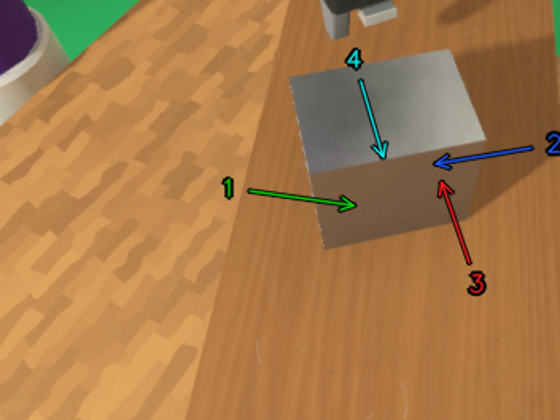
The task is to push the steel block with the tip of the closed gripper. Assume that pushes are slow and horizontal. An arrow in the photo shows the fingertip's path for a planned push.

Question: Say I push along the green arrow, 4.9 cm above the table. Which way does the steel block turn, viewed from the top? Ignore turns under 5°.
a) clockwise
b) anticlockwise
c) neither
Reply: b
